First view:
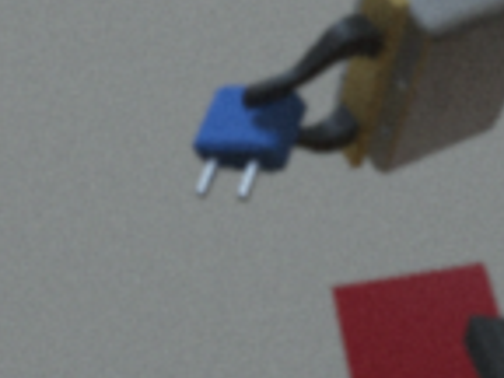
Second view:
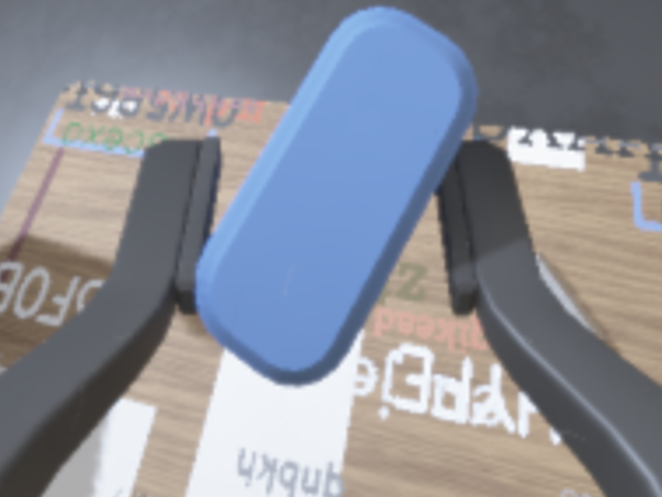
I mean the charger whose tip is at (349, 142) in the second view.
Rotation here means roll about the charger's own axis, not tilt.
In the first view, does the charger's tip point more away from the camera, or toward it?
toward
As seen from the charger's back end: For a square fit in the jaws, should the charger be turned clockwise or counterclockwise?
counterclockwise
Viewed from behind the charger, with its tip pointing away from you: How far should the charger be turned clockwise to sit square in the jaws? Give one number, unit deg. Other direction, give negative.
-32
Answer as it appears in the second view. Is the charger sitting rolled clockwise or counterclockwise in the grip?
clockwise
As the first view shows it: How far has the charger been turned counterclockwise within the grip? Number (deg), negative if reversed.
32
